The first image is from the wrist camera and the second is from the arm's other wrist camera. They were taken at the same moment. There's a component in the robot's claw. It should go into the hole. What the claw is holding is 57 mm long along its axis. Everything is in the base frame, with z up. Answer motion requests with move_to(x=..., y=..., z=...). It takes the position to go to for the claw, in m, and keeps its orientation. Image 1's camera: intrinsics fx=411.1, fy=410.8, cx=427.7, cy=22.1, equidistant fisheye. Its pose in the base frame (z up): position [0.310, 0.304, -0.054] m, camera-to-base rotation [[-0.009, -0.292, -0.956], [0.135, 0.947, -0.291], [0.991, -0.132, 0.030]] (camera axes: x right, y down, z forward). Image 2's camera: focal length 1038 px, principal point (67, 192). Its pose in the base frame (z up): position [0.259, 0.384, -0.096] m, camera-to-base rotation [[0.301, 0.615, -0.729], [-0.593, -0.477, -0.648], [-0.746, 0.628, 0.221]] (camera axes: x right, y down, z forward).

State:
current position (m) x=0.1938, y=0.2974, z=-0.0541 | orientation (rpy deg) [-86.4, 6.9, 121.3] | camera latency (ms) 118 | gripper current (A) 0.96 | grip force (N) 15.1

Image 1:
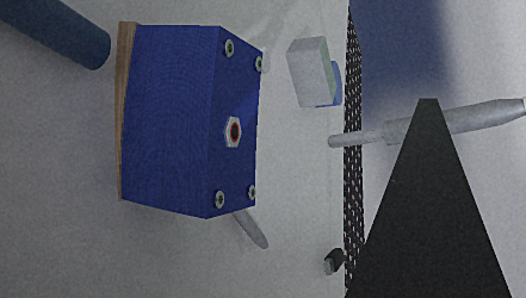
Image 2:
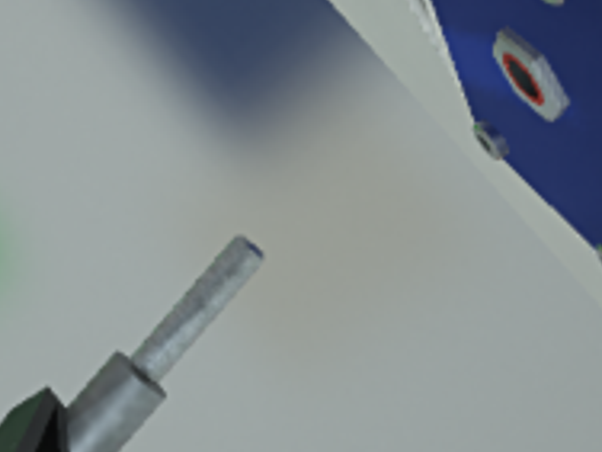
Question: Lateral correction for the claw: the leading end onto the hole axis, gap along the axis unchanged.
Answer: move_to(x=0.1941, y=0.2966, z=-0.0540)

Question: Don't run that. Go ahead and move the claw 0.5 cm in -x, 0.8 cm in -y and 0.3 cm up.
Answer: move_to(x=0.1888, y=0.2894, z=-0.0511)
